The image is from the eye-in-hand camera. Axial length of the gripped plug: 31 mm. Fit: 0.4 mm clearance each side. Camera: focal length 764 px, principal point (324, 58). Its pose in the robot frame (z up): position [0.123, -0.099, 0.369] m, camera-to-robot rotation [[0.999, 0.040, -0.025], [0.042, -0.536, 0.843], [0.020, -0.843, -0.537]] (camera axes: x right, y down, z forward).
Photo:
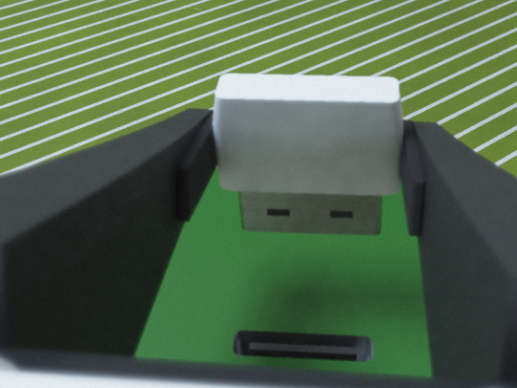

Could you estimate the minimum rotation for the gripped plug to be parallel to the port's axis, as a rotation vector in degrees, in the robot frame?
[-1, 2, 0]

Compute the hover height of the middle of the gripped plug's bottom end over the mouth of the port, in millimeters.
22.4

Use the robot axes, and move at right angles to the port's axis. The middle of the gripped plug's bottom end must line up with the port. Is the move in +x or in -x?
-x

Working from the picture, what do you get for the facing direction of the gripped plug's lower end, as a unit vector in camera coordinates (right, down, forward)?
[0.01, 0.84, 0.55]

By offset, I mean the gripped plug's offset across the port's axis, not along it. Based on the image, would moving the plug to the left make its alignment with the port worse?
No

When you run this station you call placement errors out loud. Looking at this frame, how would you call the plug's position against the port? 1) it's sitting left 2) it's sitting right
2

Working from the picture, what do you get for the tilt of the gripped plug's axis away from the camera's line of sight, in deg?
44.7

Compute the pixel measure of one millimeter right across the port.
5.2

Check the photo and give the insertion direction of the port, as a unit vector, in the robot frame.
[0.00, 0.00, -1.00]

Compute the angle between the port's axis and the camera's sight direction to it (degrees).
36.9

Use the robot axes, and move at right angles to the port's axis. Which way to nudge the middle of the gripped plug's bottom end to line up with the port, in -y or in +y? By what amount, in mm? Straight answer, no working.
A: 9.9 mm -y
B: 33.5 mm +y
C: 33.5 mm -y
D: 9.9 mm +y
A

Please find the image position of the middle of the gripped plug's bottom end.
(311, 224)

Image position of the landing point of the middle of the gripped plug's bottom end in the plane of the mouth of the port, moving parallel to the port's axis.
(310, 304)

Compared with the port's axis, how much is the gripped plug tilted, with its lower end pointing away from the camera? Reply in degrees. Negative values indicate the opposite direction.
+0.6

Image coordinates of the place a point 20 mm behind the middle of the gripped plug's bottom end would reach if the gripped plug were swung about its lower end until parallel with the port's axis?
(312, 140)

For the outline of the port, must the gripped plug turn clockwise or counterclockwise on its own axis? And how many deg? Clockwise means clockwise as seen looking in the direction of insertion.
0.8° counterclockwise

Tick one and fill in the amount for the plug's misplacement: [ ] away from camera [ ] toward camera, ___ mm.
Away from camera, 9.8 mm

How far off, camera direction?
9.8 mm too far from the camera.
